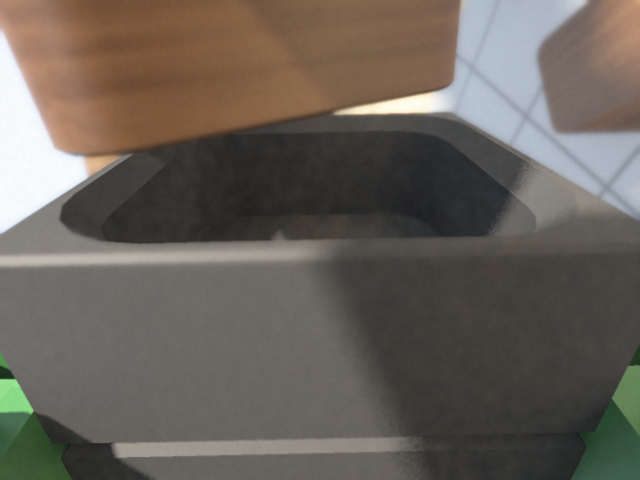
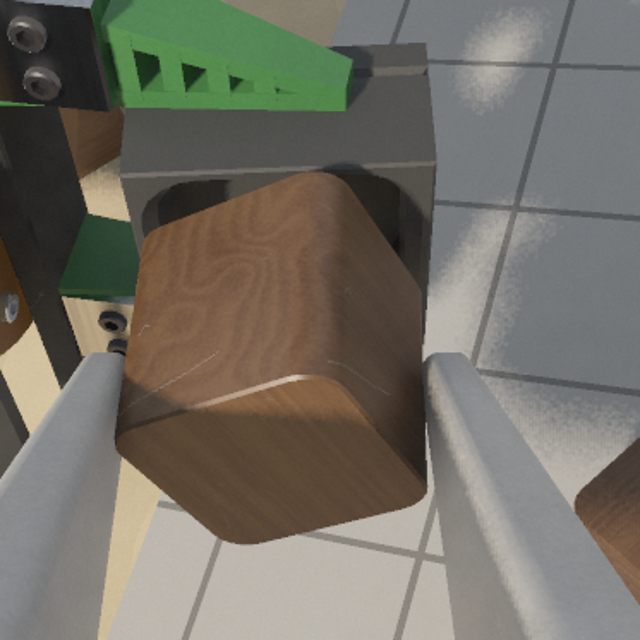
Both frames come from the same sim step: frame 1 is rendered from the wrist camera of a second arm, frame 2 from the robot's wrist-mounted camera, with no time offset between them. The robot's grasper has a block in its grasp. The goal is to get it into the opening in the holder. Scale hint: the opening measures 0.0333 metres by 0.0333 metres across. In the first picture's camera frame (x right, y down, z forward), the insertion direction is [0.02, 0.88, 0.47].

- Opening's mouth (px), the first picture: x=317, y=150
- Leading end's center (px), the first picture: x=242, y=91
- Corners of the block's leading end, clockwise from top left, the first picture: x=76, y=97, x=313, y=62, x=481, y=84, x=45, y=174
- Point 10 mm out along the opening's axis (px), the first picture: x=314, y=39
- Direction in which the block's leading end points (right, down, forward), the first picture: [0.08, 0.86, 0.50]
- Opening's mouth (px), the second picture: x=285, y=269
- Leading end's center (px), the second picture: x=284, y=270
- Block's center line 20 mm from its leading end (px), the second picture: x=277, y=392
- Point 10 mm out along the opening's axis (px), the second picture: x=285, y=327
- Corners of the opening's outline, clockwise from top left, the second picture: x=149, y=193, x=409, y=183, x=402, y=334, x=182, y=341
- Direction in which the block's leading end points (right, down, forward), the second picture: [0.05, -0.80, 0.60]
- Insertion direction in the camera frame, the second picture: [0.01, -0.83, 0.55]
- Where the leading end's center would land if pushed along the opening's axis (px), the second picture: x=284, y=237
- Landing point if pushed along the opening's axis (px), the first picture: x=249, y=151

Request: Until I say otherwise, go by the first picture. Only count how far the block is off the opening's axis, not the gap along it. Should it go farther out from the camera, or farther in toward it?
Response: Farther in toward the camera, 0.8 mm.

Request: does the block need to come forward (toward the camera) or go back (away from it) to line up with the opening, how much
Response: forward, 0.8 mm

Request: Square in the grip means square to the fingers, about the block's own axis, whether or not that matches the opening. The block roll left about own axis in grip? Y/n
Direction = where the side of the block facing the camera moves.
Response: No

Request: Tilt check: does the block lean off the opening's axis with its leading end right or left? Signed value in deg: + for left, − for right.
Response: -4

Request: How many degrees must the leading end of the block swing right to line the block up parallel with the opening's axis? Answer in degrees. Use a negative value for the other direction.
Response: -4

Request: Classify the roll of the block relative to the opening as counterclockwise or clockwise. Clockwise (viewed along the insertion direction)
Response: Counterclockwise

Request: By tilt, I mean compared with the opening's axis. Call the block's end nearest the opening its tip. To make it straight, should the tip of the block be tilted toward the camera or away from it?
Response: The tip should be tilted 2° toward the camera.

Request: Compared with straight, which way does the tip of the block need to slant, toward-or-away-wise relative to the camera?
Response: Toward the camera

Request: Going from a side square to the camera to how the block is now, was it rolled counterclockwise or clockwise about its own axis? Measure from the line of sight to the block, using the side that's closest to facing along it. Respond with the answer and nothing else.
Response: Counterclockwise
